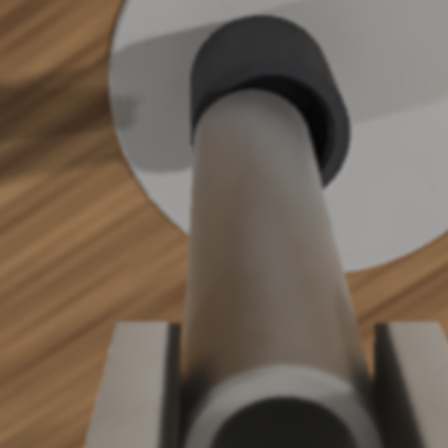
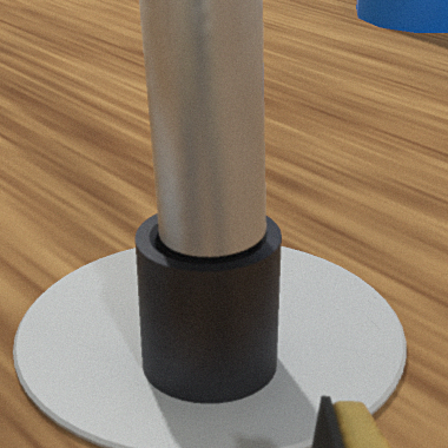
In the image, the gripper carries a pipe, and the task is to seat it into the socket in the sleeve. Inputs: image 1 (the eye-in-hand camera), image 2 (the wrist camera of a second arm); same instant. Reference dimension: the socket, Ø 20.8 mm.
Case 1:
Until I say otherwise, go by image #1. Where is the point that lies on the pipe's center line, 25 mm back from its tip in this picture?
[256, 199]

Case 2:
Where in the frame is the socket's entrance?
[270, 136]

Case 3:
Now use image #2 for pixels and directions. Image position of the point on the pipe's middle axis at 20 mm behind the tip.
[207, 131]

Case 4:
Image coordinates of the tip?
[212, 229]

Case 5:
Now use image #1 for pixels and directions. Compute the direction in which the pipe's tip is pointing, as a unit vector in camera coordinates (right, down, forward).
[0.00, -0.22, 0.97]

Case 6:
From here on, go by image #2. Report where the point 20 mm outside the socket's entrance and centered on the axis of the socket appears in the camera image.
[206, 138]

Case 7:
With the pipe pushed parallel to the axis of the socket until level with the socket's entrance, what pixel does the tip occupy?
[212, 243]

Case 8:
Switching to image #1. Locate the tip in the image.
[251, 145]

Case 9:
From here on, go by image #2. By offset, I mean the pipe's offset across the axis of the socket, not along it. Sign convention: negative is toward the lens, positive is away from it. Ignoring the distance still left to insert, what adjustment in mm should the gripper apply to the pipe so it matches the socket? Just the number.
3.6

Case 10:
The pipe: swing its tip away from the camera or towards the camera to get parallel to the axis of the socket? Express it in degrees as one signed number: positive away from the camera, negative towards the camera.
-2

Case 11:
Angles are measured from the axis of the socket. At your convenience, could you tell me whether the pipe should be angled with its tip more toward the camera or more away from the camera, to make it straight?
Toward

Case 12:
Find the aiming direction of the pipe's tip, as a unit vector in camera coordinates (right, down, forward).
[0.09, 0.82, 0.56]

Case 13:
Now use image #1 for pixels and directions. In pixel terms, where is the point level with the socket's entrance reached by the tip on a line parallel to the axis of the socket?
[250, 139]

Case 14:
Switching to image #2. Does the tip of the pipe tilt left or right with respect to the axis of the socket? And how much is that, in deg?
2° right

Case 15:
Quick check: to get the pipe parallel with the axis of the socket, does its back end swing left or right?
right

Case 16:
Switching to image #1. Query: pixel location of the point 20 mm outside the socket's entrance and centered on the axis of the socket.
[280, 180]

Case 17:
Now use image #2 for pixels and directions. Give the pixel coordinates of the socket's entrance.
[207, 235]

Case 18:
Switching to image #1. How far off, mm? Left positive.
3.7 mm

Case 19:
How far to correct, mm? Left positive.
-3.7 mm
